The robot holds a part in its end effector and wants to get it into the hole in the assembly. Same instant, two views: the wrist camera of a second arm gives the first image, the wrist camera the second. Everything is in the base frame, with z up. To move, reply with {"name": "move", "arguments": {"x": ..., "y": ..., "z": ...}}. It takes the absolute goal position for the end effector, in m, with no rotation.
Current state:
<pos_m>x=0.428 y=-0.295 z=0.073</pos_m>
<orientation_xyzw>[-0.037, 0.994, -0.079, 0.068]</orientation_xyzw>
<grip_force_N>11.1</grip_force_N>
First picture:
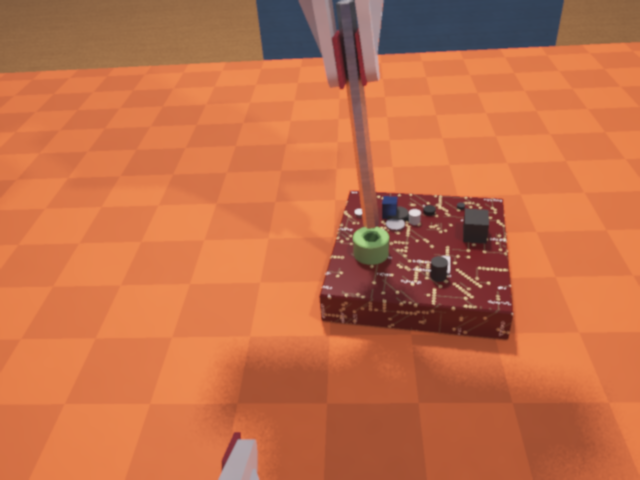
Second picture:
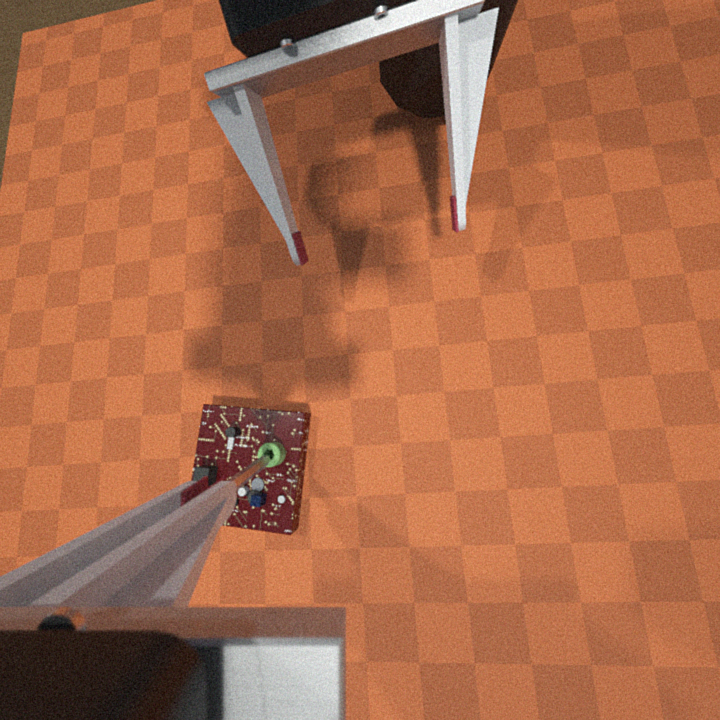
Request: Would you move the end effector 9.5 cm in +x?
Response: {"name": "move", "arguments": {"x": 0.523, "y": -0.295, "z": 0.073}}
